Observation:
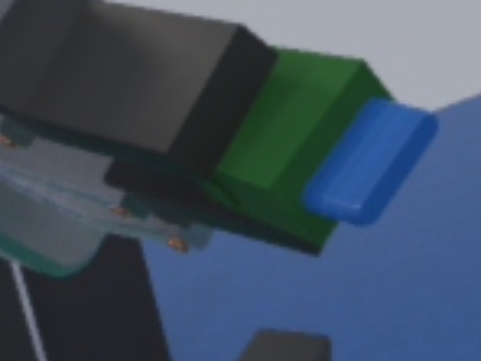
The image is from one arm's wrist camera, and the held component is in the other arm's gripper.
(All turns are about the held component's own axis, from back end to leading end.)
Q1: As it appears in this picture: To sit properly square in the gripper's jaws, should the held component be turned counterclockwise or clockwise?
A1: Counterclockwise

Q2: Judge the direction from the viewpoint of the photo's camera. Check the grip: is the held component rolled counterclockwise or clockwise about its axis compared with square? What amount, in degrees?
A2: Clockwise, 9 deg

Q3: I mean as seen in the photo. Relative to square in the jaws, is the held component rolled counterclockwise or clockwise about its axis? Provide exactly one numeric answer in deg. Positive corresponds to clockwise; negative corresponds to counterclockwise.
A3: 9

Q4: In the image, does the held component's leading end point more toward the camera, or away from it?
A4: Toward

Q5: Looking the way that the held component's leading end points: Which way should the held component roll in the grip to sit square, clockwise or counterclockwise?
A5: Clockwise
